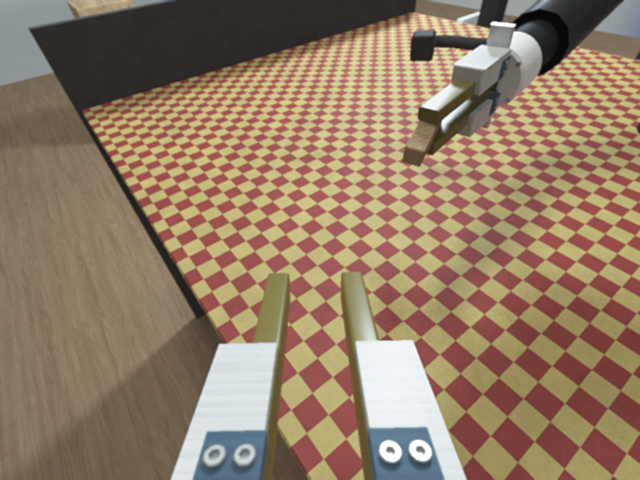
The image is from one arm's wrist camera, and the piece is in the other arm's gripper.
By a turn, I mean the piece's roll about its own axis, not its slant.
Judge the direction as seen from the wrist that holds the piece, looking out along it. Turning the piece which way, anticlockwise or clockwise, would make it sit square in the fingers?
Clockwise

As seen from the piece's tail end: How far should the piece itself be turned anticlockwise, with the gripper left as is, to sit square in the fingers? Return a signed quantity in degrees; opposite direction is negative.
-8

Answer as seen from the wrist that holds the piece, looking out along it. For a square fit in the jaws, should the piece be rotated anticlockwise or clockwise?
Clockwise
